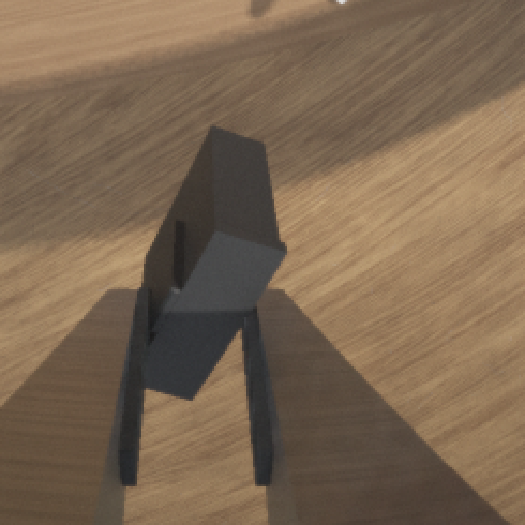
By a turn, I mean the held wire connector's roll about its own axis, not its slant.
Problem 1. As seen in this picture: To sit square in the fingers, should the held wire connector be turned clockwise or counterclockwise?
counterclockwise

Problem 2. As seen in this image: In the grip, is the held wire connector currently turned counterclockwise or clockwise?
clockwise

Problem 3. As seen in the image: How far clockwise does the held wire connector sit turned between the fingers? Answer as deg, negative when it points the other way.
+23
